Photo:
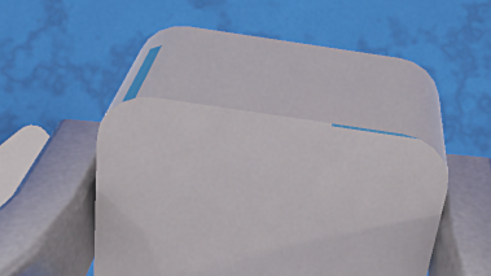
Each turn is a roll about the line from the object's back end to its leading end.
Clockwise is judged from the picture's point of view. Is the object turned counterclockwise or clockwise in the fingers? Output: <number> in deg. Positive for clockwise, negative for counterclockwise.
4
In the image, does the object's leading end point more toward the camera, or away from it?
Away
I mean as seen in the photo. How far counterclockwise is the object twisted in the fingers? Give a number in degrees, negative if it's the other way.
-4
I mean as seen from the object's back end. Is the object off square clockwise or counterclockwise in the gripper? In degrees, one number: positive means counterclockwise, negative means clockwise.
-4
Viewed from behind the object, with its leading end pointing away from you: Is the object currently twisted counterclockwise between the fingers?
No
